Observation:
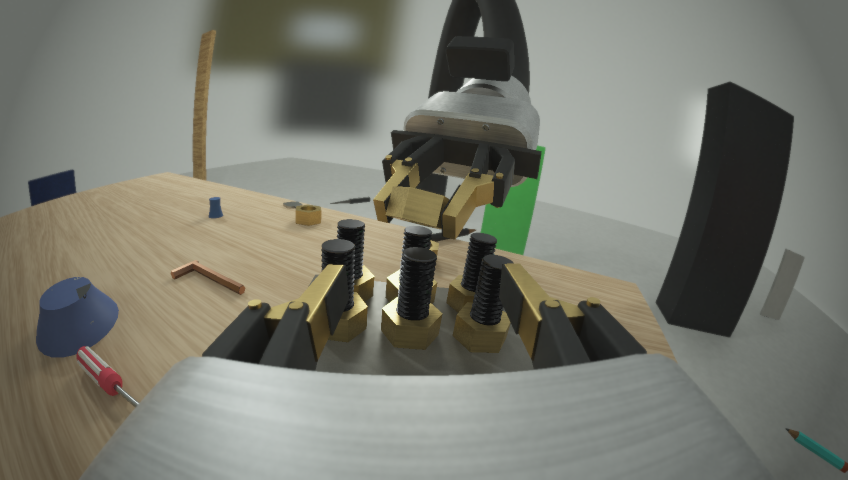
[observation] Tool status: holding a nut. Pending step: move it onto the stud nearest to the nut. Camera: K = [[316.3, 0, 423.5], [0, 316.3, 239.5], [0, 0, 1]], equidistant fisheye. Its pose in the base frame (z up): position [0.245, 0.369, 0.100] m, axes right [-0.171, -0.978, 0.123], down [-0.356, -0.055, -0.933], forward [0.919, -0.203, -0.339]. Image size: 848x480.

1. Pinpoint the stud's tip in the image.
(419, 253)
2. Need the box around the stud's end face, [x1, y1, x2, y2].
[403, 247, 436, 260]
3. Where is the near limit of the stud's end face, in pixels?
(419, 259)
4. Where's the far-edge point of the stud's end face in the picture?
(420, 247)
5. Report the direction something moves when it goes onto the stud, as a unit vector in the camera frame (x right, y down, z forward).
[-0.12, 0.93, 0.34]
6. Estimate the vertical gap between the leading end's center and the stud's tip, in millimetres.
14.3
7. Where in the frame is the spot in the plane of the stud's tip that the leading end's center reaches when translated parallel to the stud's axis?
(414, 246)
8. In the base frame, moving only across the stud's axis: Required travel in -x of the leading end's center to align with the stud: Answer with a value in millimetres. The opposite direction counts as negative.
9.8
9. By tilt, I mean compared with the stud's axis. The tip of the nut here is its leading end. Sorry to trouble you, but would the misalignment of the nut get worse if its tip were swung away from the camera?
No
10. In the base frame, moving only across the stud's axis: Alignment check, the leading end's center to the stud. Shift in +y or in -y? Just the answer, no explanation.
-y
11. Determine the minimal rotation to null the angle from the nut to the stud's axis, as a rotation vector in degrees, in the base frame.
[-11, -17, 0]
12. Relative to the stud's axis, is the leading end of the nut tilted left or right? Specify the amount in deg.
7 degrees left
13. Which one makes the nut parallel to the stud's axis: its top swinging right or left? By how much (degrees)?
7 degrees left
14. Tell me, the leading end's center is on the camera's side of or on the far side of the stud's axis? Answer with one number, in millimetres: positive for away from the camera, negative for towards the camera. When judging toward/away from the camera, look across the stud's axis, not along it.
9.2
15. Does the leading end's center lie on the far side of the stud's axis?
Yes
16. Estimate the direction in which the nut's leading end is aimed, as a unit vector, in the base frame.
[-0.29, 0.18, -0.94]
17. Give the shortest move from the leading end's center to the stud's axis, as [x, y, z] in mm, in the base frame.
[-9.8, -1.9, 0.0]
